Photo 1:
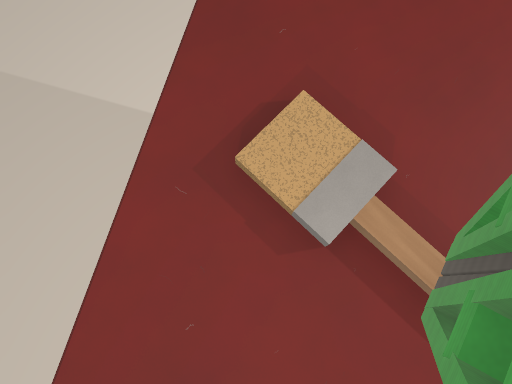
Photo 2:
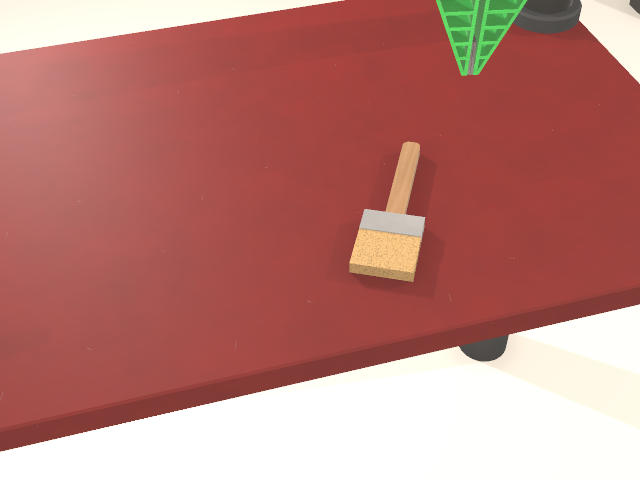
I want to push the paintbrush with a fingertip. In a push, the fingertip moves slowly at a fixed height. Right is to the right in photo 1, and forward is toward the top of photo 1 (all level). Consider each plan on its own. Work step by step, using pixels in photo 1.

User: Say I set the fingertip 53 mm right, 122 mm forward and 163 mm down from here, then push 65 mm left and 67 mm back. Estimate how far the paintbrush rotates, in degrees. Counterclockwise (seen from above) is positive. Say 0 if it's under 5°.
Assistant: Center of mass: (357, 205)
Path: (393, 82) to (289, 190)
Looking along the push, its line passes 33 mm right of the center of mass.
Pushing on the right turns it counterclockwise.
Answer: 30

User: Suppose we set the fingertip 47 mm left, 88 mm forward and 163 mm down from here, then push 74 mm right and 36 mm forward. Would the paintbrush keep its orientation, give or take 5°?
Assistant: Center of mass: (357, 205)
Path: (227, 136) to (349, 80)
Looking along the push, its line passes 70 mm left of the center of mass.
Pushing on the left turns it clockwise.
Answer: No

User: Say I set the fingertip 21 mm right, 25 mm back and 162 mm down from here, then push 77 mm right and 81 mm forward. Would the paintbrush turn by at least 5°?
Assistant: Center of mass: (357, 205)
Path: (355, 340) to (482, 190)
Looking along the push, its line passes 46 mm right of the center of mass.
Pushing on the right turns it counterclockwise.
Answer: Yes

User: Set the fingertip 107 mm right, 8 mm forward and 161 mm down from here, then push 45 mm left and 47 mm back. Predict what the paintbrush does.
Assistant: Center of mass: (357, 205)
Path: (510, 275) to (437, 368)
Looking along the push, its line passes 85 mm left of the center of mass.
Pushing on the left turns it clockwise.
Answer: It slides, and turns clockwise by about 25° (seen from above).

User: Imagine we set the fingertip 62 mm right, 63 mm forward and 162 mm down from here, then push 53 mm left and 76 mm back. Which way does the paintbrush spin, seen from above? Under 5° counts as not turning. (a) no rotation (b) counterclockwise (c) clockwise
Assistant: Center of mass: (357, 205)
Path: (418, 177) to (331, 316)
Looking along the push, its line passes 20 mm left of the center of mass.
Pushing on the left turns it clockwise.
Answer: c
